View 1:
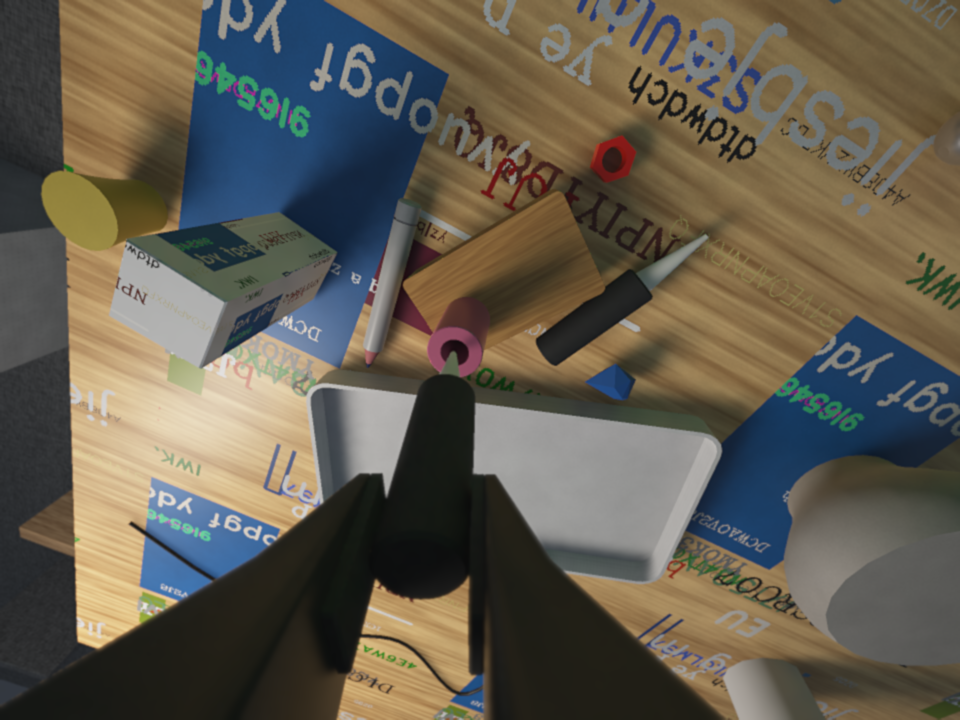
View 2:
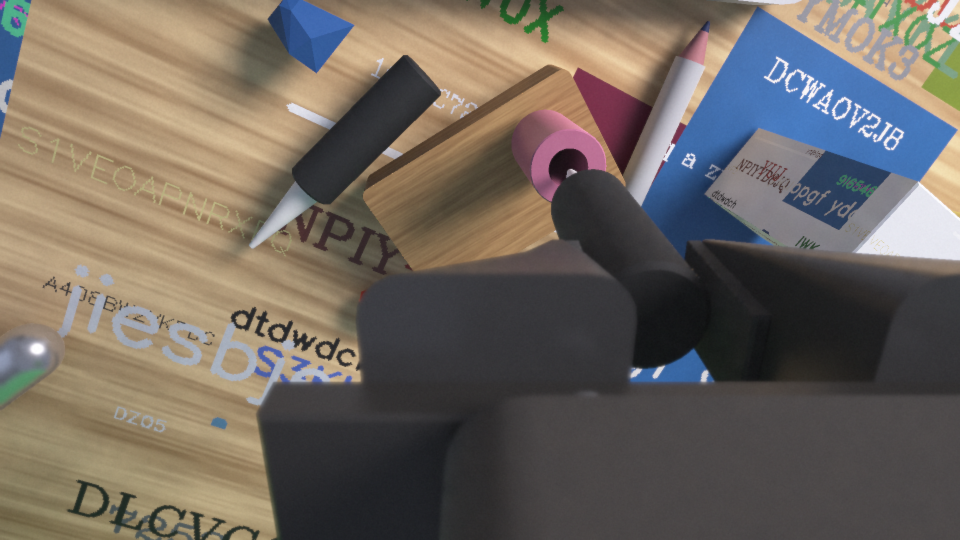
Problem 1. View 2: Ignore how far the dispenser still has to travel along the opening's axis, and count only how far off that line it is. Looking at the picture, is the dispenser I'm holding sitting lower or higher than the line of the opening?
lower
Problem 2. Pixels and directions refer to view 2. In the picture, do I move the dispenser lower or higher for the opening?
Move it higher in the picture.
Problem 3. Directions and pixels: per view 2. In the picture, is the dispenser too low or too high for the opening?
It's too low in the picture.
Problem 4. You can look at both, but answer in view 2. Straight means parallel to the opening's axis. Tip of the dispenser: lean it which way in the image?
Left
